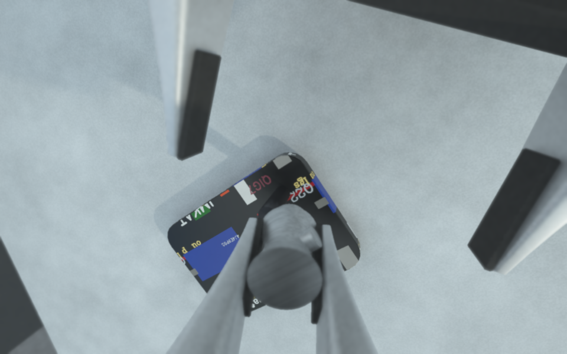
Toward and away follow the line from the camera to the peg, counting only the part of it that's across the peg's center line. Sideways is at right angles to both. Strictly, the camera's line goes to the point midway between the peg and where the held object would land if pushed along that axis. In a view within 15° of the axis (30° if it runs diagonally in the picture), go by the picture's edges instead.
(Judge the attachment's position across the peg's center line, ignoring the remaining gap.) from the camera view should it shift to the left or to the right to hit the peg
to the left
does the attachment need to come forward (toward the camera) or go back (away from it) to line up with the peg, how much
back, 5.2 mm
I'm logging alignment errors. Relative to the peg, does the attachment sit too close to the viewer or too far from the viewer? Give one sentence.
It sits too close to the viewer.
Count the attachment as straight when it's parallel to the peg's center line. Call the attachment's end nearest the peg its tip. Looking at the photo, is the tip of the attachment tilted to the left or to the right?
To the left.
